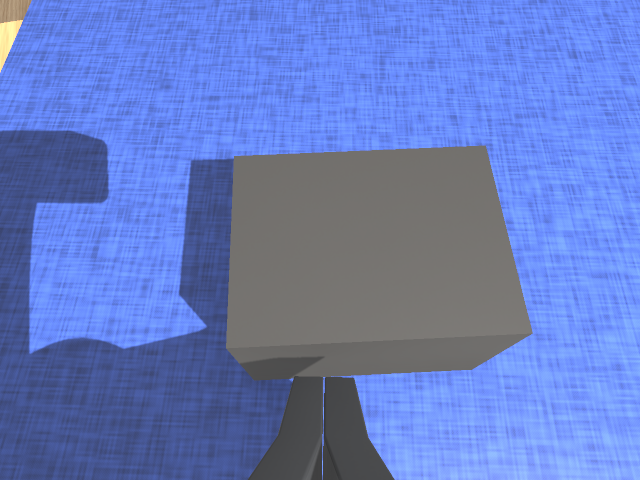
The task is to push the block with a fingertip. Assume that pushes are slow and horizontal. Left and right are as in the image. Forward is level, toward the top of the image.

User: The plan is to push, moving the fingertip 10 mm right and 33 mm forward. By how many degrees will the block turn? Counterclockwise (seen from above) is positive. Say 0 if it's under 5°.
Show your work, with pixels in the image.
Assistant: The push goes from (323, 412) to (354, 296).
In the image, it goes mostly up.
The center of mass is at (362, 271). Projected to the push's height, it's at (366, 252).
The push's line passes through the center of mass.
Pushing up, through the center of mass, slides it with almost no turn.
Answer: 0

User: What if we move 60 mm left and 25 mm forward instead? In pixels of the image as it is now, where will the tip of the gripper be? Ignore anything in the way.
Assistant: (121, 323)

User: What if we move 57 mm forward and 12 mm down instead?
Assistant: (322, 242)

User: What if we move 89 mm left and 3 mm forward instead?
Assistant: (1, 402)

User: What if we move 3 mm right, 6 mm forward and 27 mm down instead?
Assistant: (331, 399)

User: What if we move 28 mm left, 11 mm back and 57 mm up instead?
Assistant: (140, 455)

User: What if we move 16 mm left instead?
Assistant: (264, 412)
